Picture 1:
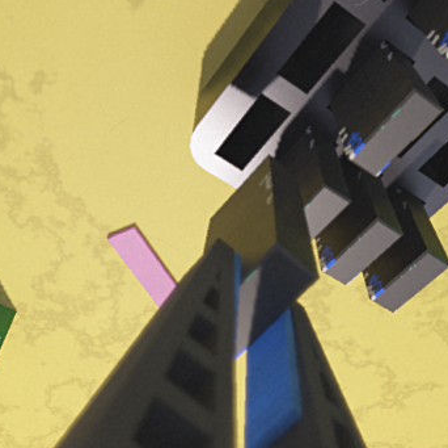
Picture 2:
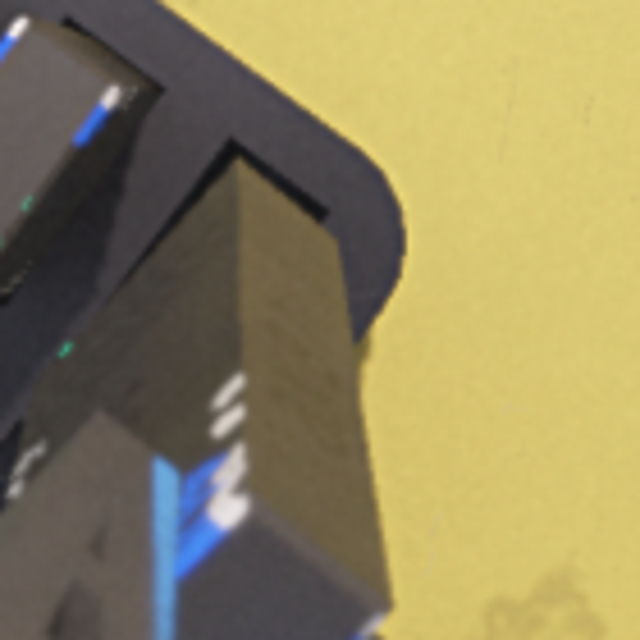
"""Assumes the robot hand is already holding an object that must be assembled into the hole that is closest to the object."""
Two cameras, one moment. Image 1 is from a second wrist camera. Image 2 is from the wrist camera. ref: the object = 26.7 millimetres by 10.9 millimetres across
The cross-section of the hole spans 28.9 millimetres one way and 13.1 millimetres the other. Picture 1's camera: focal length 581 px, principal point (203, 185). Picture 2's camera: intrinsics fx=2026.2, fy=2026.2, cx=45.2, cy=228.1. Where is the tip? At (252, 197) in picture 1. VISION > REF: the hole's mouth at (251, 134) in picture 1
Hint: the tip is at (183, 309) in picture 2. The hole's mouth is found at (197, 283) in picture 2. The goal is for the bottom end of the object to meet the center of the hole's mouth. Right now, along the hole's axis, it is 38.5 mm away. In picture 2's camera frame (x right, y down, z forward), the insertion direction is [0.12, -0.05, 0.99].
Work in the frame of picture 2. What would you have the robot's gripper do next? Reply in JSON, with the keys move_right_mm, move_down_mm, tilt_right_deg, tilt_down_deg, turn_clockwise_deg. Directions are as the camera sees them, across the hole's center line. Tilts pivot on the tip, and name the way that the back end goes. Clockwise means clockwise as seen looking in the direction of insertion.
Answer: {"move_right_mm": -0.6, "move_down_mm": 1.0, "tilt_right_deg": -2, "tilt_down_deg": -15, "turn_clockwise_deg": -5}
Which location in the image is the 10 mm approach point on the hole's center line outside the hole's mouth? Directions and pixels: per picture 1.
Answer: (252, 147)
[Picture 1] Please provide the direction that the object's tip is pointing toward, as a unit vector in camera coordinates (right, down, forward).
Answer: [0.09, -0.31, 0.95]
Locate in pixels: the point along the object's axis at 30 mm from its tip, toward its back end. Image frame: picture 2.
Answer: (174, 453)
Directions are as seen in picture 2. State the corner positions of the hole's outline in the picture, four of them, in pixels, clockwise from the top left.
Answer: (229, 135), (331, 210), (165, 430), (65, 355)
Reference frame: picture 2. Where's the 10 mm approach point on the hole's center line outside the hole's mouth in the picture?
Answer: (192, 292)
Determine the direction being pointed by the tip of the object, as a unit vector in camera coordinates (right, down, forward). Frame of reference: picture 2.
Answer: [0.09, -0.31, 0.95]
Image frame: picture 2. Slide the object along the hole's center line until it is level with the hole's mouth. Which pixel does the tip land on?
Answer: (203, 274)
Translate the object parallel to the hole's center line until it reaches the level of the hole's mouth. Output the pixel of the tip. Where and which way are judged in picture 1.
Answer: (249, 136)
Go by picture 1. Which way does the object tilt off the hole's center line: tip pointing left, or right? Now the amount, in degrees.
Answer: right, 1 deg
